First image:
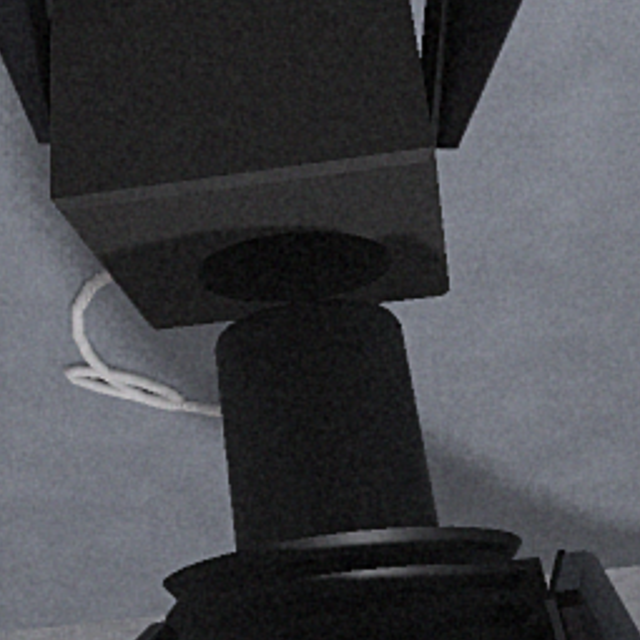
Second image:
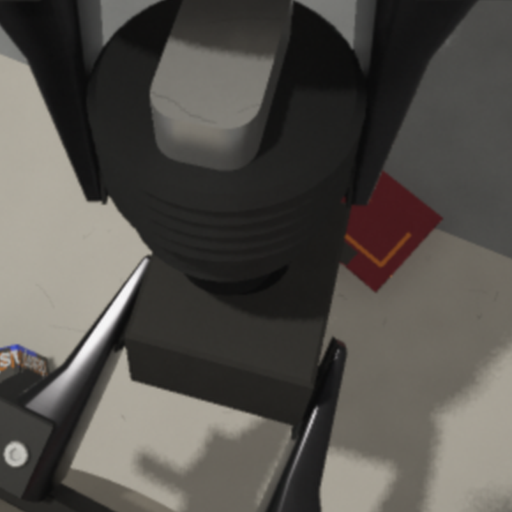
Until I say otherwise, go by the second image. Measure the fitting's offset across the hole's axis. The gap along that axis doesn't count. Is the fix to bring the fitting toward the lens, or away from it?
Away from the lens, 6.4 mm.
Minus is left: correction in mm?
2.4 mm
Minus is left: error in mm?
-2.4 mm
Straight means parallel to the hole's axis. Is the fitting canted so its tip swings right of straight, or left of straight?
Right
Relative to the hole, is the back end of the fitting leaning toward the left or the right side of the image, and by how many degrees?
Toward the left side, 2.6 degrees
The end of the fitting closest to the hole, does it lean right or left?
It leans right.
